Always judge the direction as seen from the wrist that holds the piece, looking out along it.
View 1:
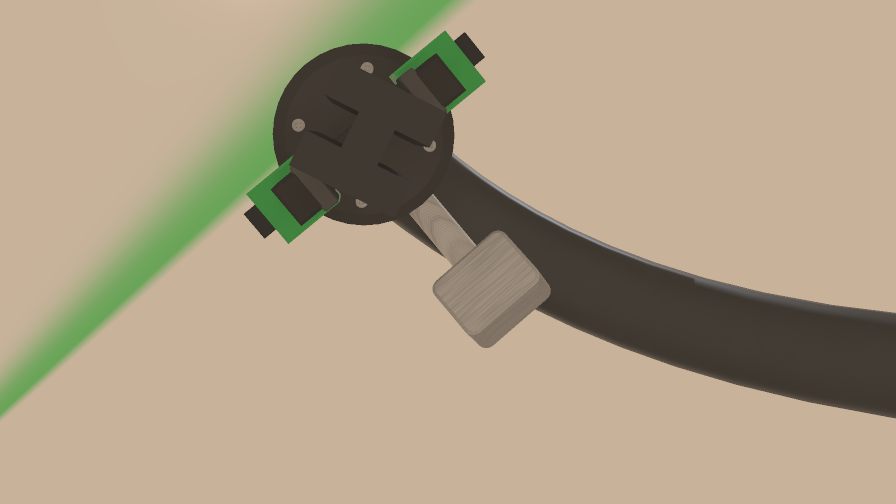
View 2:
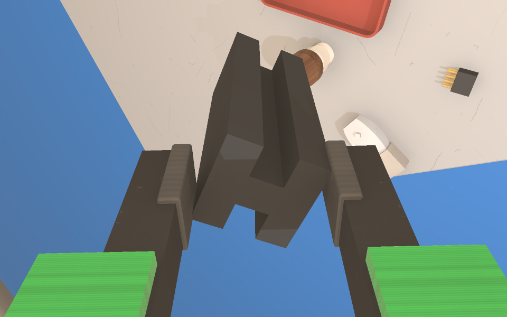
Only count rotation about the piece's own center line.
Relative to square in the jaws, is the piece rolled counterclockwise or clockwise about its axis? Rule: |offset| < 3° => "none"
Clockwise

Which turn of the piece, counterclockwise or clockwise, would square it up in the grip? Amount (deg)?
24° counterclockwise
